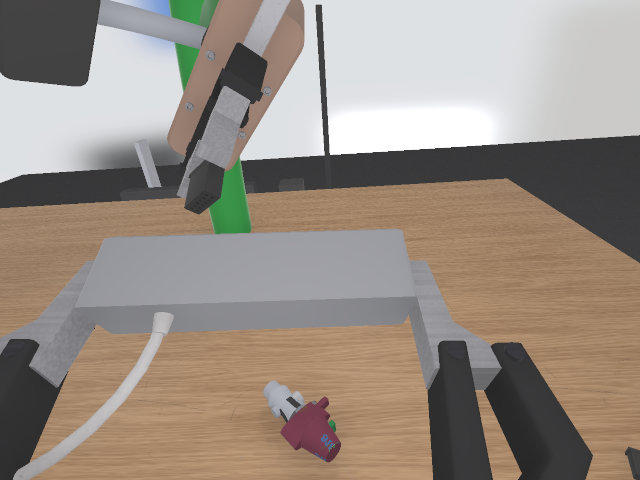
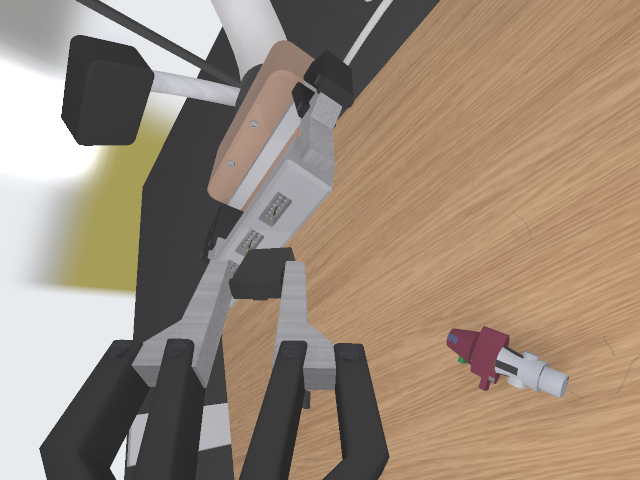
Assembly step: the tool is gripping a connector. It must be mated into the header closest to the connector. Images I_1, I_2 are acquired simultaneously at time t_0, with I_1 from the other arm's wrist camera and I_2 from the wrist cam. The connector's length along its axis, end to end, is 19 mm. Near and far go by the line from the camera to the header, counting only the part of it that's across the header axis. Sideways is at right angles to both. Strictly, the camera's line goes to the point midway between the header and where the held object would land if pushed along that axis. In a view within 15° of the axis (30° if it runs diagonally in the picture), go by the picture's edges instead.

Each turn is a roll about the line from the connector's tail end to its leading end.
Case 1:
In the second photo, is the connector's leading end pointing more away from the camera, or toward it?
Away
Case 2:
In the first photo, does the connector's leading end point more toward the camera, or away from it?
Toward
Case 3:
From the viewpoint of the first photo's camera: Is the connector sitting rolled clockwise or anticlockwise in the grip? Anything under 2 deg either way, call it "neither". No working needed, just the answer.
Clockwise
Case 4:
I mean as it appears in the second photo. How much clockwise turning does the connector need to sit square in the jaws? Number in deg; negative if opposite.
11
